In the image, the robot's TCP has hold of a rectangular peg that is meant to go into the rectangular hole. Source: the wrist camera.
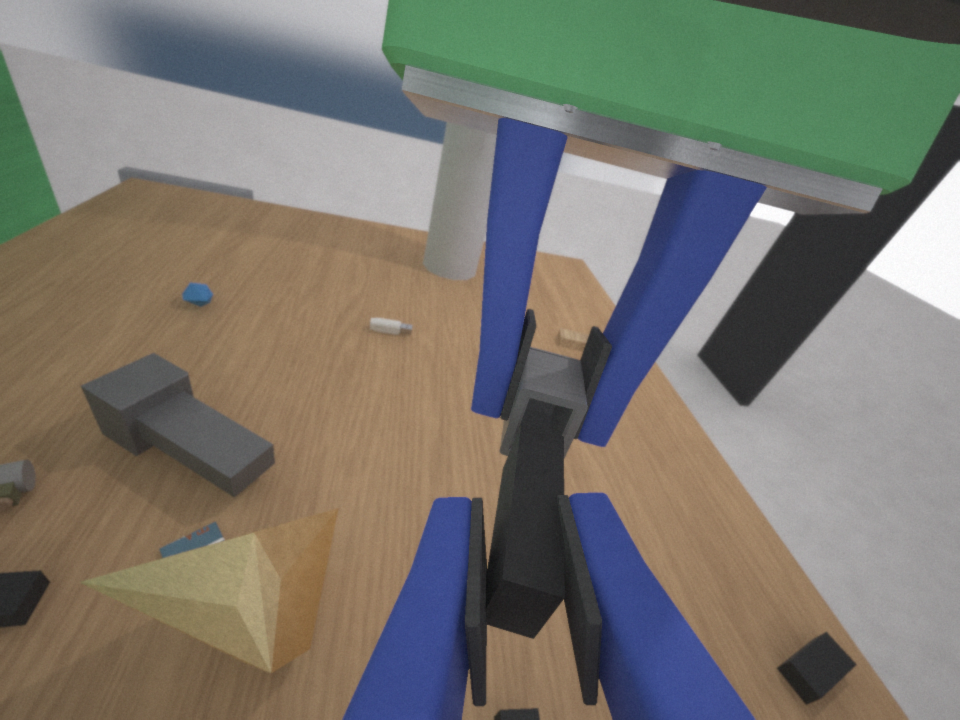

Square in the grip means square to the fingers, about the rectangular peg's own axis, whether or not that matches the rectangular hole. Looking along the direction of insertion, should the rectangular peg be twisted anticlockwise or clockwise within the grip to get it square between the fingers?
anticlockwise

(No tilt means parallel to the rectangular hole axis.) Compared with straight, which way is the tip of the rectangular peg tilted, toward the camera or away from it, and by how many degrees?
Toward the camera, 2°

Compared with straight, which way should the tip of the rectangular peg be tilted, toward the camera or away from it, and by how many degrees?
Away from the camera, 2°

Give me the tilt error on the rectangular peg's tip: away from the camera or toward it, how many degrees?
Toward the camera, 2°

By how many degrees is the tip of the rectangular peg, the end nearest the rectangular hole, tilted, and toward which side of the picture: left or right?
2° to the right

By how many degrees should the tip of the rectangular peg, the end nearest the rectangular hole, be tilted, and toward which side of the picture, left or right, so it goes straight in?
2° to the left

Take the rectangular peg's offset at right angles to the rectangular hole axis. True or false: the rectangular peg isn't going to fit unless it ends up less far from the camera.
True

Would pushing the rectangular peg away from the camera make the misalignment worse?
Yes

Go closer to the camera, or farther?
Closer.

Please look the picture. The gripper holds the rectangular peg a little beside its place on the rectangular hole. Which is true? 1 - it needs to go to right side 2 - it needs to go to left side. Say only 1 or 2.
1
